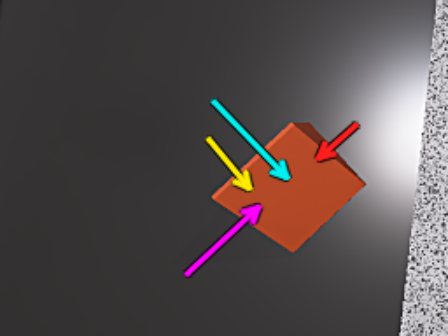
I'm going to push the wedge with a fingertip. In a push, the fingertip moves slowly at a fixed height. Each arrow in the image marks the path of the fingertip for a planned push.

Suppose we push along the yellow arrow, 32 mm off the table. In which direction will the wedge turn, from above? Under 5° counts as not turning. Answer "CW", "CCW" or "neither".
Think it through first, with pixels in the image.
The push goes from [209, 139] to [249, 188].
In the image, it goes mostly down.
The center of mass is at [287, 179]. Projected to the push's height, it's at [278, 182].
The push's line passes left of the center of mass.
Pushing down, left of the center of mass, turns it counterclockwise.
Answer: CCW
